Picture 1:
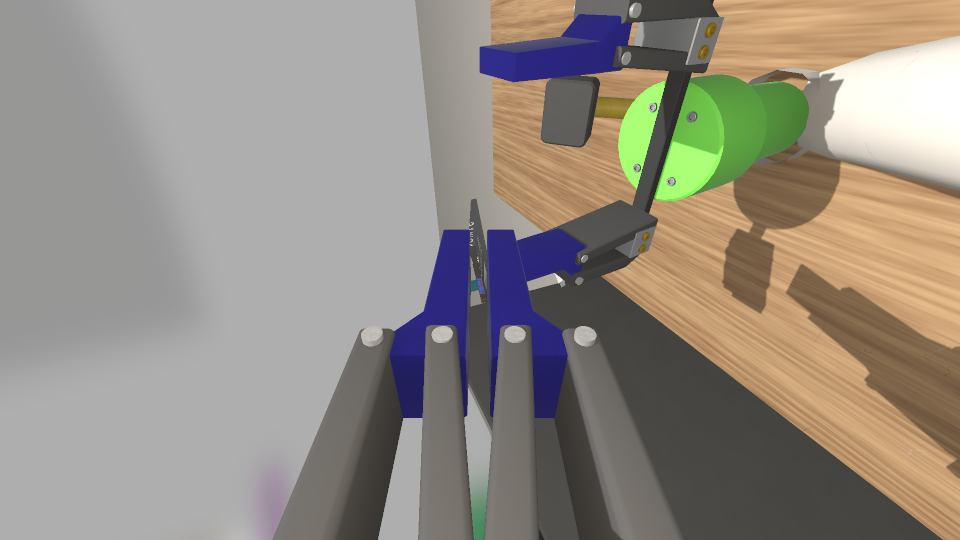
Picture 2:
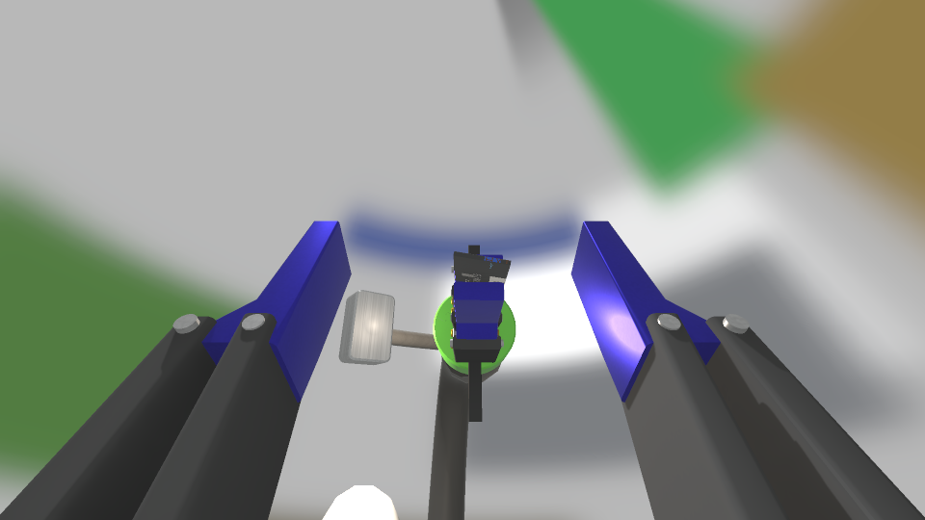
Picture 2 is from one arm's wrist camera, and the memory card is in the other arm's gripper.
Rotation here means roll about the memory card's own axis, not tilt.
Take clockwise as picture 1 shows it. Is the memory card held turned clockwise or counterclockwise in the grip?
counterclockwise
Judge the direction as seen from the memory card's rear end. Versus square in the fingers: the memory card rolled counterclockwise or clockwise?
counterclockwise
